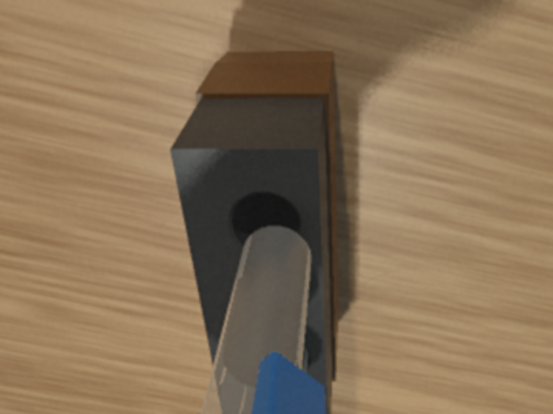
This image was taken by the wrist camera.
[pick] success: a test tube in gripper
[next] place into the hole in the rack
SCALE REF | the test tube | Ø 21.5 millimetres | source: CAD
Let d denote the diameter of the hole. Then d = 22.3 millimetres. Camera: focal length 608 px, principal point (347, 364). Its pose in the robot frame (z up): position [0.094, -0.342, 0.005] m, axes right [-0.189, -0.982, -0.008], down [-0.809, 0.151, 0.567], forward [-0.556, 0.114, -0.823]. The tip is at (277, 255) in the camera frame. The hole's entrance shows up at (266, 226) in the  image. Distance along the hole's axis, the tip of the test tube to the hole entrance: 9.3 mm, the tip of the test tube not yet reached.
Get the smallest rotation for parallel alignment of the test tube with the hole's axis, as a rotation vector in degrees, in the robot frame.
[0, 0, 0]
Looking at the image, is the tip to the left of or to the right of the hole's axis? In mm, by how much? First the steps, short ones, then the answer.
Tip at (277, 255), hole at (266, 226)
Gap along the axis ≈ 9.3 mm
Pushed straight in, it lands at (280, 240)
Its miss has a component of 16.8 px right
Scale that way ≈ 3.11 px/mm
Offset = 16.8 / 3.11 = 5.4 mm
=> 5.4 mm right
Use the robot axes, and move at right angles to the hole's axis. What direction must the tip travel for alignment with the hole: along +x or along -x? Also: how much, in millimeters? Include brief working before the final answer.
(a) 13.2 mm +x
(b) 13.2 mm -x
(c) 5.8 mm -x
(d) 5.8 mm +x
Move right ≈ -5.4 mm, along [-0.44, -0.90, -0.03]
Move to the far side ≈ -3.9 mm, along [-0.89, 0.44, -0.10]
x: -5.4 × -0.44 + -3.9 × -0.89 = 5.8 mm
=> d
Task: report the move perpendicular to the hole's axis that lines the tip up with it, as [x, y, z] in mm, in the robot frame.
[5.8, 3.2, 0.5]
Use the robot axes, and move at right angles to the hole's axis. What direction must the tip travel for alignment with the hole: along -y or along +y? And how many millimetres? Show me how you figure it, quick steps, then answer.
Move right ≈ -5.4 mm, along [-0.44, -0.90, -0.03]
Move to the far side ≈ -3.9 mm, along [-0.89, 0.44, -0.10]
y: -5.4 × -0.9 + -3.9 × 0.44 = 3.1 mm
=> 3.1 mm +y
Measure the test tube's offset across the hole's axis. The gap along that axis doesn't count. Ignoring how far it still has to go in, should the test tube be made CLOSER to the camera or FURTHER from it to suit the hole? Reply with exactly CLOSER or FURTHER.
CLOSER
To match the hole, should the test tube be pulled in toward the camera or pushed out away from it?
Pulled in
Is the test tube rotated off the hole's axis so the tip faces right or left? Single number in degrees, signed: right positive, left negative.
0
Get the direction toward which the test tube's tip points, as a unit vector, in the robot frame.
[0.11, -0.01, -0.99]
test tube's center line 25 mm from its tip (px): (269, 300)
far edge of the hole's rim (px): (260, 255)
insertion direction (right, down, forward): [0.01, -0.65, 0.76]
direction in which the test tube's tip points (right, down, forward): [0.00, -0.65, 0.76]
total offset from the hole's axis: 6.6 mm
